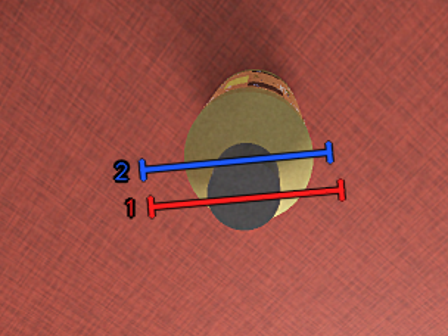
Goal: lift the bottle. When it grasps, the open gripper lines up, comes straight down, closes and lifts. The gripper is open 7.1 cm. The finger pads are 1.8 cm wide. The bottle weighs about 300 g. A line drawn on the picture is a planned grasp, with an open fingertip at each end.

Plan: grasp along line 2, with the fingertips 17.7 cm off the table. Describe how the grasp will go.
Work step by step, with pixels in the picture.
Open fingertips: (142, 170) and (329, 152)
Way in: clear.
The fingers overlap it by 0.6 cm from their tips.
Width at the pads: 2.6 cm
Once gripped, the pads press on it about 15° from head-on.
Weight: about 300 g
Center of mass: (251, 138), 0.9 cm horizontally from the middle of where it's gripped
The pads can hold that.
Answer: It's held firmly, and lifts cleanly.
